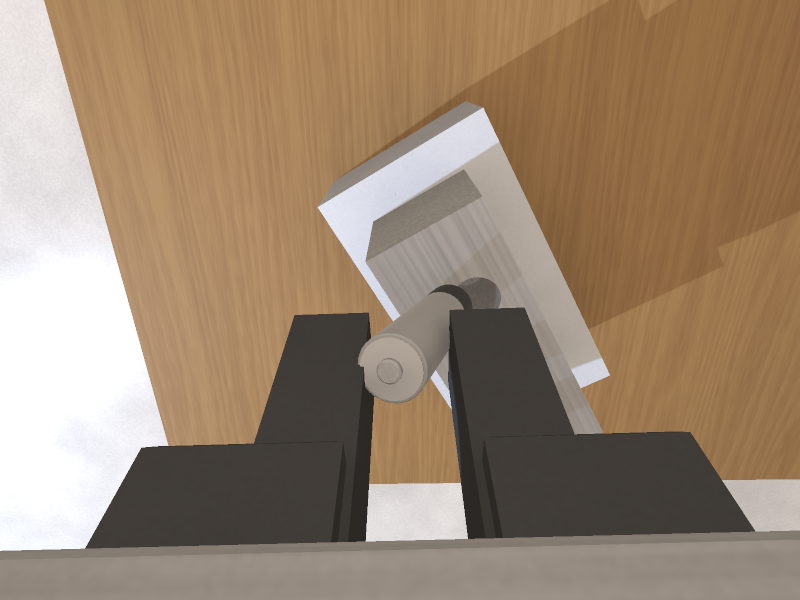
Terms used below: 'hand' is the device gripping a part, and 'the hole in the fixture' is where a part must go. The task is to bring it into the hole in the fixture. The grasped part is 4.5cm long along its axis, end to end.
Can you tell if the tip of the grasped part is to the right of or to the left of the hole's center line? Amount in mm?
6.4 mm left

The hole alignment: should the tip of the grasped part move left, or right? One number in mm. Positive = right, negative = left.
+6.4

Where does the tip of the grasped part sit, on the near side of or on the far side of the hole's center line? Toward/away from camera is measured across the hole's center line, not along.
near side

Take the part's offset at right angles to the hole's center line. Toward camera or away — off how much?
1.9 mm toward the camera.

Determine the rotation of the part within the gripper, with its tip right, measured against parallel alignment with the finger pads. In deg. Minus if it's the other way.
+16

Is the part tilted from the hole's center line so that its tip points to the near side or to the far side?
far side

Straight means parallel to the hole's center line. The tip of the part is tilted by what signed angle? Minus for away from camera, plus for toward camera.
-17°
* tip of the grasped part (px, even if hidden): (449, 306)
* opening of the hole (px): (476, 299)
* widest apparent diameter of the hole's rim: 49 px
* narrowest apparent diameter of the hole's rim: 44 px
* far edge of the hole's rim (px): (481, 320)
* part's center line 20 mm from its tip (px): (429, 328)
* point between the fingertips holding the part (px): (410, 345)
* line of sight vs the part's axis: 16°
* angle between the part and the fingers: 27°
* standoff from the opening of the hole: 3.8 mm
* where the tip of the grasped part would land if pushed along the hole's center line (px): (448, 299)
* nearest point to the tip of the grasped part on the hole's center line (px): (478, 306)
